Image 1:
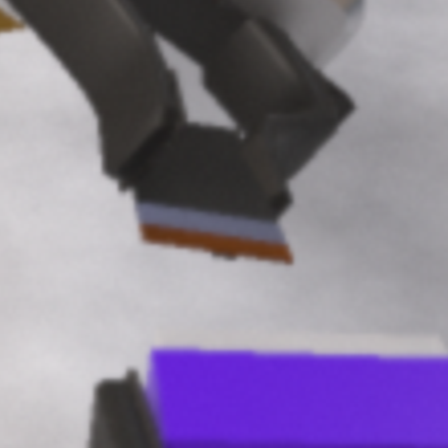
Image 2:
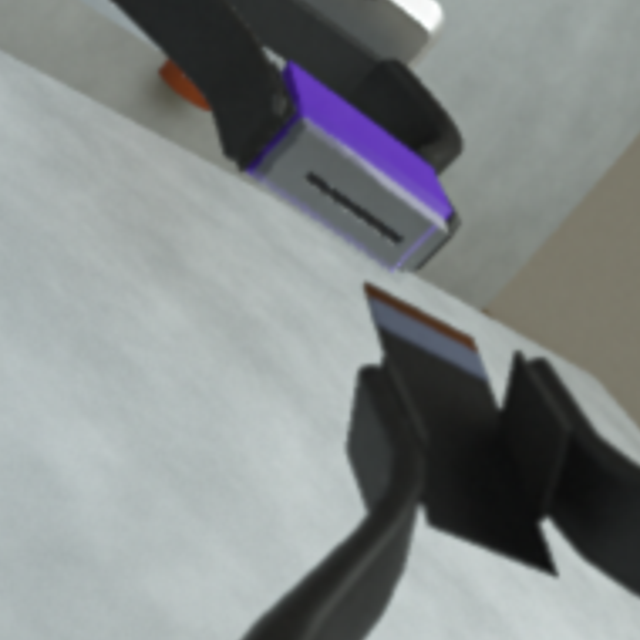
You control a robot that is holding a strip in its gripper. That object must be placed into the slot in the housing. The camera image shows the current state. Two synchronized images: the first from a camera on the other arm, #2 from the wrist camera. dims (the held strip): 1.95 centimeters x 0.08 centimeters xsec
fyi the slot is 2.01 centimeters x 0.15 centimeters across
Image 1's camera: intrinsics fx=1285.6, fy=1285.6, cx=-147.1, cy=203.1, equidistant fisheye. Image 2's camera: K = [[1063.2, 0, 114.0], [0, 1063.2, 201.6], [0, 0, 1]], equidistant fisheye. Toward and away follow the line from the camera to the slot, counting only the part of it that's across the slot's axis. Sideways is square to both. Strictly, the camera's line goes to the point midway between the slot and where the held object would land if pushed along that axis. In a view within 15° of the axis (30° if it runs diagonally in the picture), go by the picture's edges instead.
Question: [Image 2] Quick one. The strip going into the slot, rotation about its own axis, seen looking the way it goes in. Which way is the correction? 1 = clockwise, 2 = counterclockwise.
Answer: 1

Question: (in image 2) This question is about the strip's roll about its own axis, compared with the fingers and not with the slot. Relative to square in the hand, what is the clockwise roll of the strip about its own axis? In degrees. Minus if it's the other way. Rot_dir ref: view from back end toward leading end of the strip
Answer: 28

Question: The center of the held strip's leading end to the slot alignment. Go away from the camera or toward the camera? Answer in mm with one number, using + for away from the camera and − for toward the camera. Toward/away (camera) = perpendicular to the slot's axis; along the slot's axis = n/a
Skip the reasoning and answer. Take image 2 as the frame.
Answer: -2.9

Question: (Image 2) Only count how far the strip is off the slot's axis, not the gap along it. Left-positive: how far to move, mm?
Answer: 4.4 mm

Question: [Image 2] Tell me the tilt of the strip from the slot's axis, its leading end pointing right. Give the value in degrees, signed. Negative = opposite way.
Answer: 0

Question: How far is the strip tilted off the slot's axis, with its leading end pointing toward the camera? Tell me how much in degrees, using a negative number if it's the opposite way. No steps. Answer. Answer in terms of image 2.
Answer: 0

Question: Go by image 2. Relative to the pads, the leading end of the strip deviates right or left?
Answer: right
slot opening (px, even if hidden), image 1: (292, 381)
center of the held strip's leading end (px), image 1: (218, 250)
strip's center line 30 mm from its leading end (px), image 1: (188, 156)
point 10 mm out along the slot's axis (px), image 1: (276, 334)
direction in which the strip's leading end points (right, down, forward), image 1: [-0.11, 0.42, -0.90]
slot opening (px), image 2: (355, 210)
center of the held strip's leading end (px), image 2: (419, 311)
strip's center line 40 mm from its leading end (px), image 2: (487, 523)
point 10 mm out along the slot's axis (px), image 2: (365, 243)
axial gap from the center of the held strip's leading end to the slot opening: 26.1 mm
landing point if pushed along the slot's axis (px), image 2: (386, 216)
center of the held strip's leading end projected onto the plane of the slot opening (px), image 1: (252, 362)
